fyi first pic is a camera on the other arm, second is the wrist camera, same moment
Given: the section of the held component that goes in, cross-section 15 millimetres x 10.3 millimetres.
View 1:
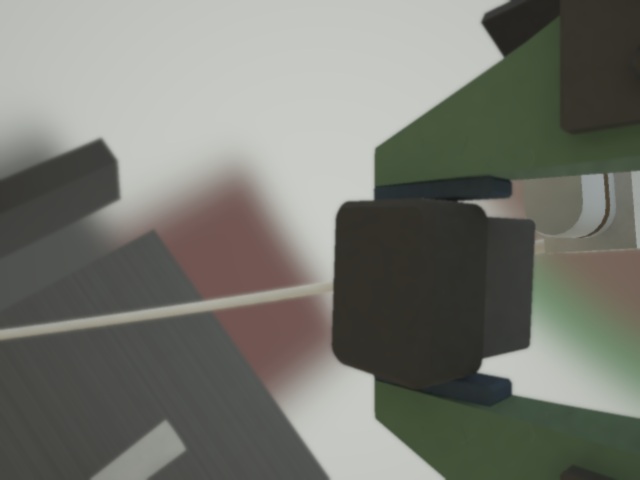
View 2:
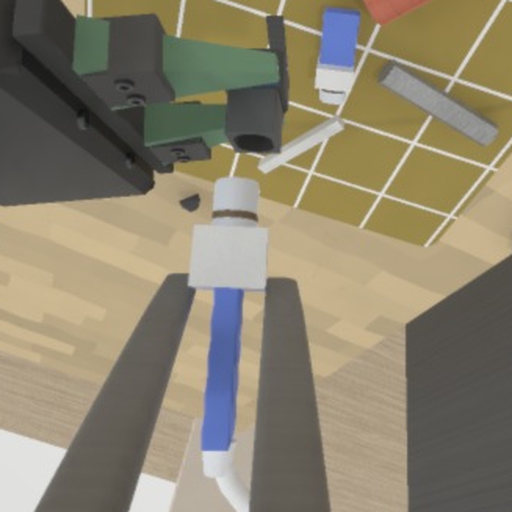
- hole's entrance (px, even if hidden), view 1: (490, 280)
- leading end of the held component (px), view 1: (551, 191)
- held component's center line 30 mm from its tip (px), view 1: (626, 201)
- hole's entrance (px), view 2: (254, 143)
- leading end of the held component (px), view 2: (238, 184)
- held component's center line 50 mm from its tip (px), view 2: (220, 418)
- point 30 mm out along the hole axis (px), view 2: (246, 254)
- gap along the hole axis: 15.2 mm
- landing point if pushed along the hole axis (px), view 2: (242, 125)
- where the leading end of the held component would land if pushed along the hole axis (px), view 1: (498, 184)
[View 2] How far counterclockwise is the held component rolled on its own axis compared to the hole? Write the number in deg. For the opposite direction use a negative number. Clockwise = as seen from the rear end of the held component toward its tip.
-6
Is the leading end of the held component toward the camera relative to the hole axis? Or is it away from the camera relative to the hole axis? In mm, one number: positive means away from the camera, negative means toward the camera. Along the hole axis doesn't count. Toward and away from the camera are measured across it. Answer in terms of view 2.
-13.6
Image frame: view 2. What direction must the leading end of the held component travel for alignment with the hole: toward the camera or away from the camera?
away
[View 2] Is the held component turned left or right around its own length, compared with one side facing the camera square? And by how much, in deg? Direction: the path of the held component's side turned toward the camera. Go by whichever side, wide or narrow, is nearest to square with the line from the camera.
left, 5°
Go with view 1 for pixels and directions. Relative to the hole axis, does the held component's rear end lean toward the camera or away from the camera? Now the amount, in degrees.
0°
